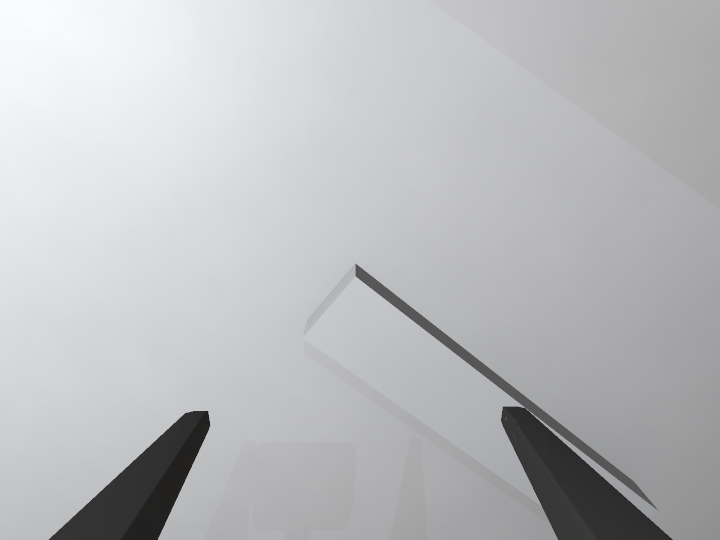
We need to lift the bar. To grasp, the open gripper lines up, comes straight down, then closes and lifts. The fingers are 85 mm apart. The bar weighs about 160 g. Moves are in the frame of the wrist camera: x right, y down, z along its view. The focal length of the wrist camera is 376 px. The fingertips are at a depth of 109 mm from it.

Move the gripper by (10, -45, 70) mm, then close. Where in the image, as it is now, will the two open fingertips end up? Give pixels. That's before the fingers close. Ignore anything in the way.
(288, 265) and (466, 264)

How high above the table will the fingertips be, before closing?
9 mm

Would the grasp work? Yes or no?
No
